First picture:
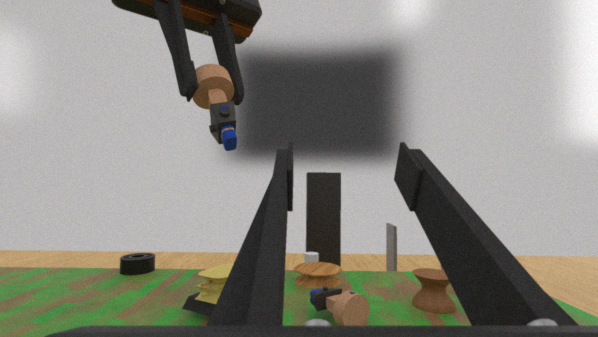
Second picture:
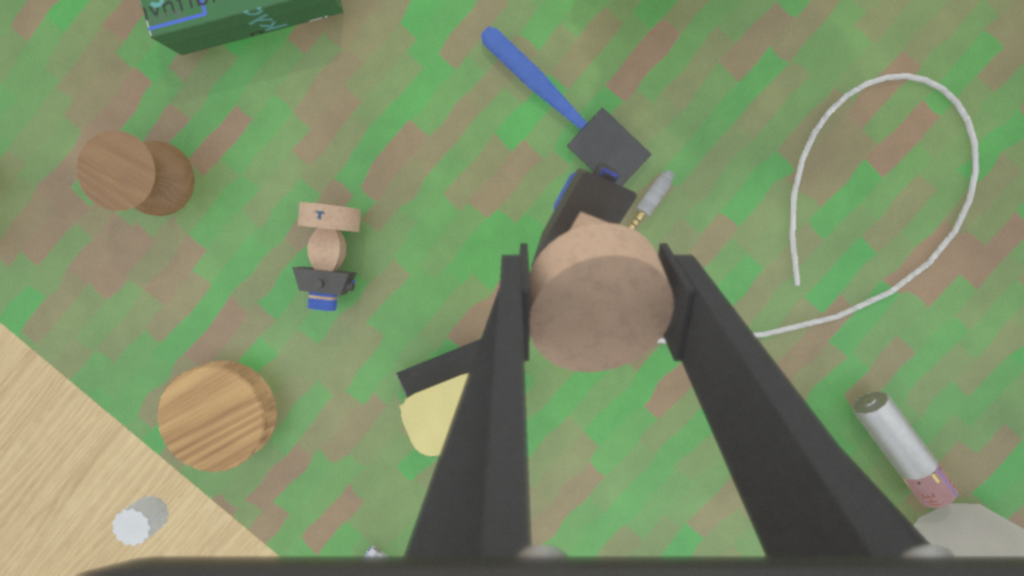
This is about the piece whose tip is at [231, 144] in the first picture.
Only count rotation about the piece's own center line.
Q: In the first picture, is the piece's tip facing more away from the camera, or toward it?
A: Toward
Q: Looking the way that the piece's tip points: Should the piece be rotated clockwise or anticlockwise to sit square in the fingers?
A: Anticlockwise
